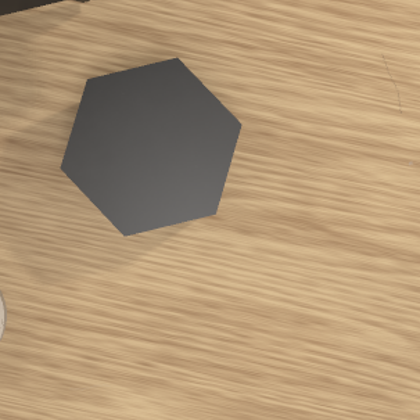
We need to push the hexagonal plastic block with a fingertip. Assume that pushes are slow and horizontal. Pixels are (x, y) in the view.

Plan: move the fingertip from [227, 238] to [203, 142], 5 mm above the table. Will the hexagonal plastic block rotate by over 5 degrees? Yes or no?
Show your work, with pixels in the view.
In the view, it goes mostly up.
The center of mass is at [153, 149].
The push's line passes right of the center of mass.
Pushing up, right of the center of mass, turns it counterclockwise.
Answer: Yes
